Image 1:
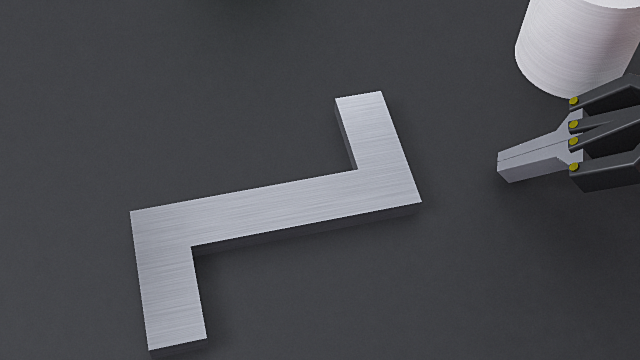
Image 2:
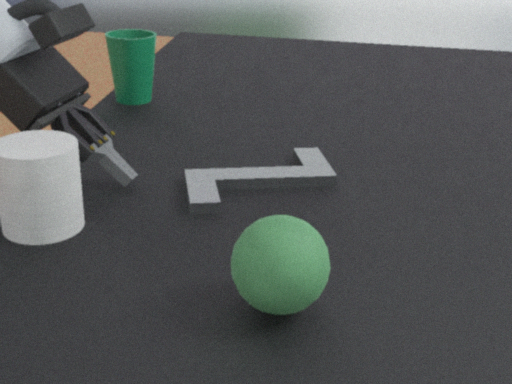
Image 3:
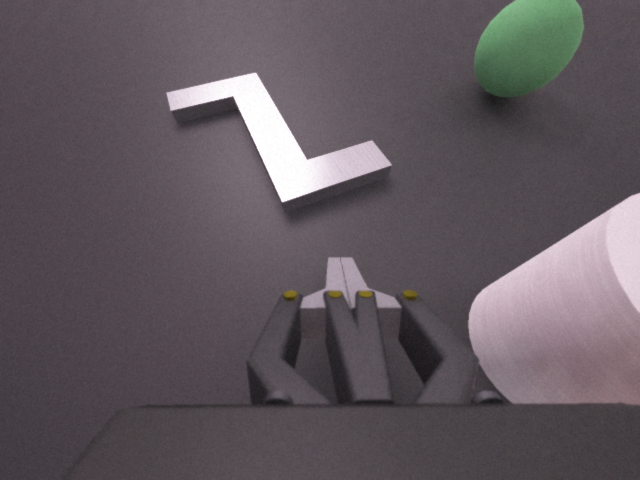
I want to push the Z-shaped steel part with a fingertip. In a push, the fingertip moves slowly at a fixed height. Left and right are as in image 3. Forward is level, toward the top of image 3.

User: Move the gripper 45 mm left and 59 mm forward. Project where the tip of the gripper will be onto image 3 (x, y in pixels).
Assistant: (264, 181)

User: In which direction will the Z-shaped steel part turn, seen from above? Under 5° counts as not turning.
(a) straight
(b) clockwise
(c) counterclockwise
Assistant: b
